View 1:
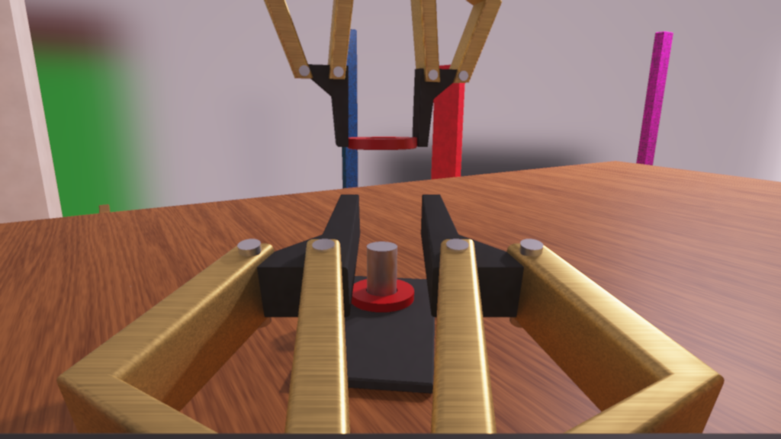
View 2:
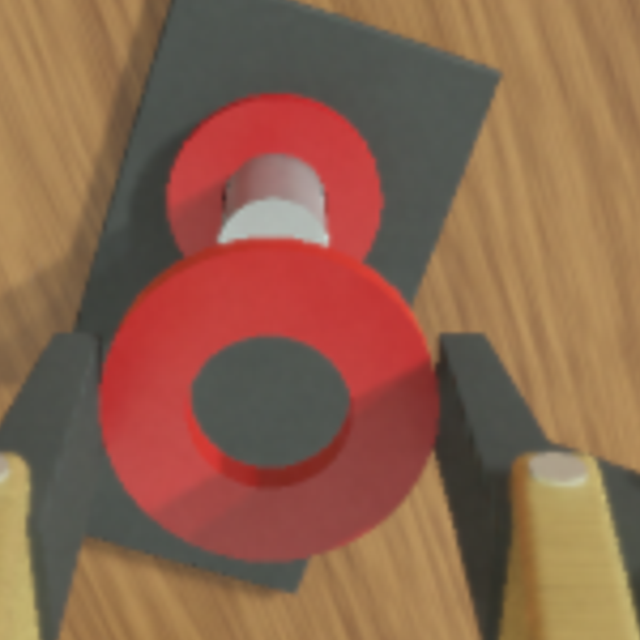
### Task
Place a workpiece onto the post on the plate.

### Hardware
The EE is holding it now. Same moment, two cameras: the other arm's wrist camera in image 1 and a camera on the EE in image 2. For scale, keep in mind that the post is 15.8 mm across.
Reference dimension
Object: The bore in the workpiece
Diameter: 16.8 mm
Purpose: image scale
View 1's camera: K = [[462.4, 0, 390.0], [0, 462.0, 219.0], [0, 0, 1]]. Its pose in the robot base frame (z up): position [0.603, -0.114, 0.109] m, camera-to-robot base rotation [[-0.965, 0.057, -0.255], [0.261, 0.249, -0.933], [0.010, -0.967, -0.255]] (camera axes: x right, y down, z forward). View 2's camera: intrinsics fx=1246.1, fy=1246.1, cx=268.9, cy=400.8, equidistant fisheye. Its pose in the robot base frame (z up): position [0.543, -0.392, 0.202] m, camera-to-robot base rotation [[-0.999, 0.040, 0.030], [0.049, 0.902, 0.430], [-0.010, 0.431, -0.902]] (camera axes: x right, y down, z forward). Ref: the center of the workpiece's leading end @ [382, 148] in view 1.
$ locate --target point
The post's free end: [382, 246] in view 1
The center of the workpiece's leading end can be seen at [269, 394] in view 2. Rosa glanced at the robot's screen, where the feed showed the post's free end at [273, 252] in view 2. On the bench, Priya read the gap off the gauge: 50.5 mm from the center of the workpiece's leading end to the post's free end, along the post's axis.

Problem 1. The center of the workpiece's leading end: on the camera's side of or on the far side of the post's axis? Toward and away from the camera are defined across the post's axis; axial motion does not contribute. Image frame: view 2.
camera's side

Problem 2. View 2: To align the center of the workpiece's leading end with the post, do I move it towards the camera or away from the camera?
away

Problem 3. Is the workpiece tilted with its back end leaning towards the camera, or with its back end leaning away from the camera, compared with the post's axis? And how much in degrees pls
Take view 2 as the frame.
3° towards

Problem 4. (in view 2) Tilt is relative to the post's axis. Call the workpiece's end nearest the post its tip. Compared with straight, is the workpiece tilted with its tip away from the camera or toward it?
It's tilted with its tip away from the camera.

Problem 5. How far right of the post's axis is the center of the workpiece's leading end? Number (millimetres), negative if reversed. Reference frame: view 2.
-0.1

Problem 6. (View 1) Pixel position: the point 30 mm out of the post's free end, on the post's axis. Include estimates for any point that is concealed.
[382, 189]

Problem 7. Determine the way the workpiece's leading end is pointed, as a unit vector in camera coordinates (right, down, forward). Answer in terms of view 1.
[0.00, 0.98, 0.21]

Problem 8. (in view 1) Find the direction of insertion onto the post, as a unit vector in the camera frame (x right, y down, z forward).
[-0.01, 0.97, 0.25]

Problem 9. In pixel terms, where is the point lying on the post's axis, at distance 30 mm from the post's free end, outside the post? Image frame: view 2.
[271, 332]

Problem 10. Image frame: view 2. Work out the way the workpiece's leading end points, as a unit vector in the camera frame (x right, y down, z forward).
[0.01, -0.39, 0.92]

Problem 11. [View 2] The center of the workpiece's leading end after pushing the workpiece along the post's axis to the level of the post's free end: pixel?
[273, 242]

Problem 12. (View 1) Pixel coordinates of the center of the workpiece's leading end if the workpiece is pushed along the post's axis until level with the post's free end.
[381, 245]
